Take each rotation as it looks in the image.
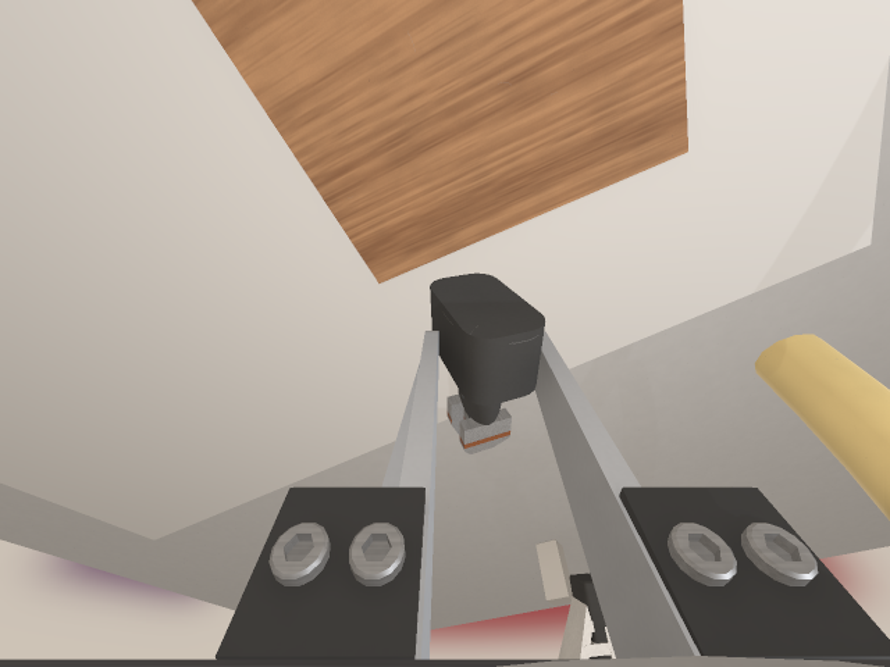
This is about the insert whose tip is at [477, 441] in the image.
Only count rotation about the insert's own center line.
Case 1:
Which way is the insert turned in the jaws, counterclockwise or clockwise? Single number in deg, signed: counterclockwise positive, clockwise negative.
20
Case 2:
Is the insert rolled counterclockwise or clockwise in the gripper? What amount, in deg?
counterclockwise, 20°
